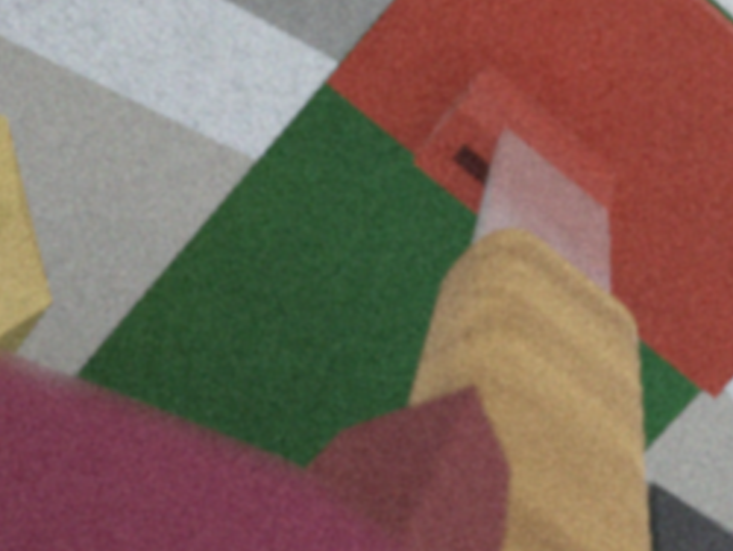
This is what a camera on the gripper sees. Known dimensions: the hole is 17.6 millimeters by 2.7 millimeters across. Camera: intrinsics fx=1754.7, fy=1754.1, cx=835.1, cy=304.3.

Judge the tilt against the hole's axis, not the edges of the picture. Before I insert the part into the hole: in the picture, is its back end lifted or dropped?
Dropped
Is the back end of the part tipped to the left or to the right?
right
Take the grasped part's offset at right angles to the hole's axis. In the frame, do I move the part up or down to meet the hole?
down
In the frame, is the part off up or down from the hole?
up
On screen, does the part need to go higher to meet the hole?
No
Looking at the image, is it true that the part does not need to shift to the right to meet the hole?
Yes
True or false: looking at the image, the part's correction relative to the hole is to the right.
False
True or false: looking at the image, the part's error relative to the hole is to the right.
True
